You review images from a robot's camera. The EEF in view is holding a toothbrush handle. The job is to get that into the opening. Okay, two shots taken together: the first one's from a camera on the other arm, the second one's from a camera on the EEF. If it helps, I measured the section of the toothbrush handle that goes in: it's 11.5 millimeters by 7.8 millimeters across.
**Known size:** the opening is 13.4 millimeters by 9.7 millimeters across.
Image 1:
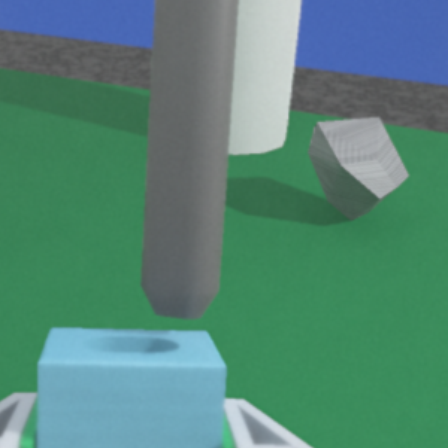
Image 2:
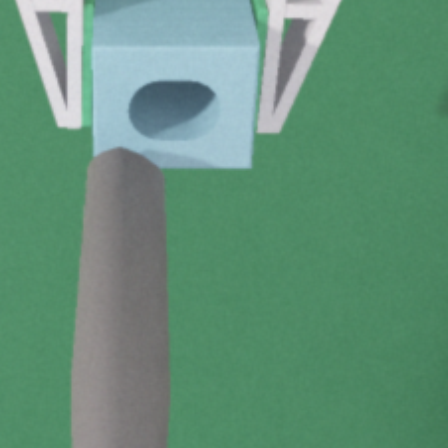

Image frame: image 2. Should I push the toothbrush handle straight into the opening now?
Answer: Not yet. Turn the toothbrush handle 25° anticlockwise, as seen from its back end. Shift the toothbrush handle 0.0072 m to the right and 0.0068 m nearer to the camera. Then guide it straight in.
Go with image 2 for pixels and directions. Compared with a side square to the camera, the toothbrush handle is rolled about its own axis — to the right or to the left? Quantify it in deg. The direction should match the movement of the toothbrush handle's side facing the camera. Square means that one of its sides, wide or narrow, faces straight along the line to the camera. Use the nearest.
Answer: 24° right
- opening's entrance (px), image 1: (131, 344)
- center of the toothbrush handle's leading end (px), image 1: (177, 315)
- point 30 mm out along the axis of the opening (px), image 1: (137, 119)
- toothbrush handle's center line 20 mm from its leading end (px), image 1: (186, 175)
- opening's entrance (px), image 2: (174, 110)
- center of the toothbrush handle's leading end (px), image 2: (126, 163)
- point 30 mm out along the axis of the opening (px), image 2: (183, 223)
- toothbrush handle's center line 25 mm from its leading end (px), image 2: (124, 263)
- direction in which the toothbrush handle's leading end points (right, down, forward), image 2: [0.02, -0.58, 0.82]
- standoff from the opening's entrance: 0.0028 m
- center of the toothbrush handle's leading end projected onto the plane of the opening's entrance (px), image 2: (126, 154)
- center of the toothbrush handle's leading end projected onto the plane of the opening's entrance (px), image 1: (177, 334)
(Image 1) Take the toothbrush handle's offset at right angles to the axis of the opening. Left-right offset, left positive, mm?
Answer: -6.4 mm
